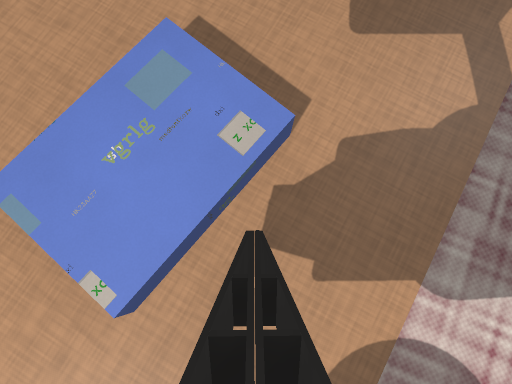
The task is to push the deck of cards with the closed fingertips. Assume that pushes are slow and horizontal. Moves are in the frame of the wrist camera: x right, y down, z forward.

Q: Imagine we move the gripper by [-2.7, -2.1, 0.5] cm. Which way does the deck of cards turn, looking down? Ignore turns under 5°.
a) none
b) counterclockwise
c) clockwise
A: a
